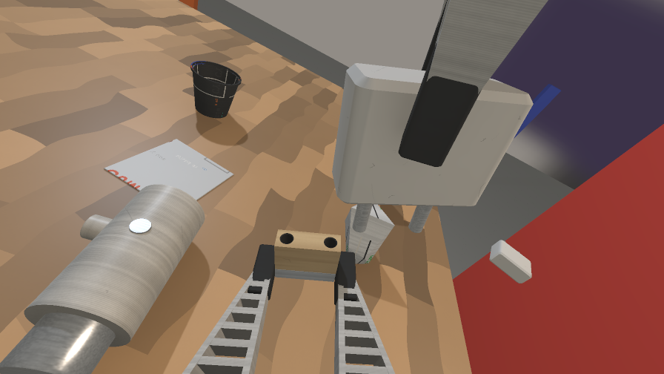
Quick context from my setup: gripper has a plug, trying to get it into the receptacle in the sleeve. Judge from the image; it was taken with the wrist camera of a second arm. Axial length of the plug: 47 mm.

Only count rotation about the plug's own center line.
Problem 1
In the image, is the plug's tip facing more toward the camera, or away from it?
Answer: away
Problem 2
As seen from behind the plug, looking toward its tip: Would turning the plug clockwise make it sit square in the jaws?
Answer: yes
